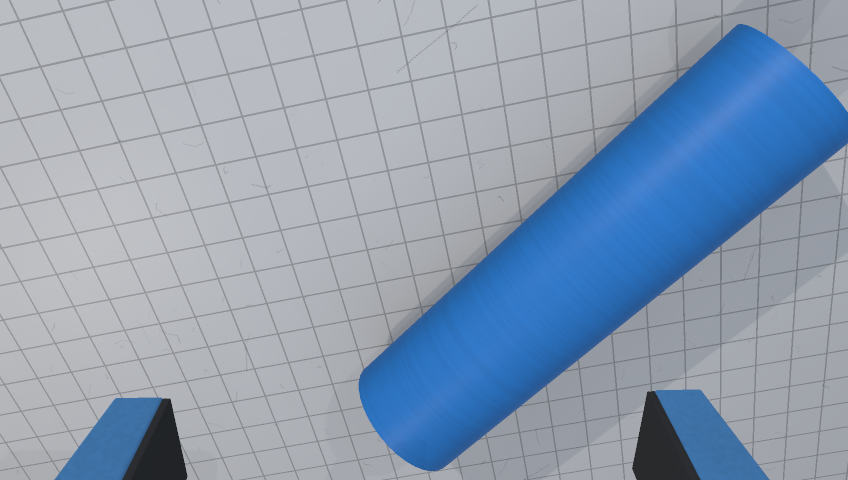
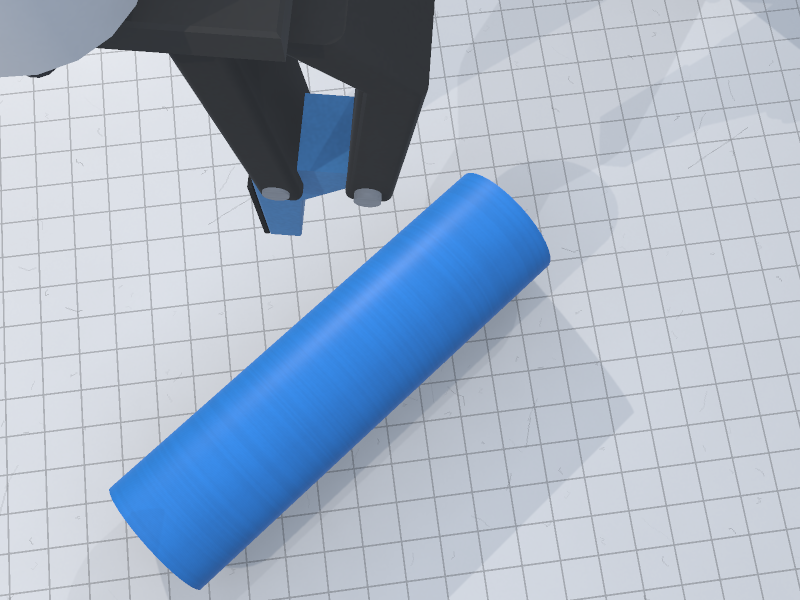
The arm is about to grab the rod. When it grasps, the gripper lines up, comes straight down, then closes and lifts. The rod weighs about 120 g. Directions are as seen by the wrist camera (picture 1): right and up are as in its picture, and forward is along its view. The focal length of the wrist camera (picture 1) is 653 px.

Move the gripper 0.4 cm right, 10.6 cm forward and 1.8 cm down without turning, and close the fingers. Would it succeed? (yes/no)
no
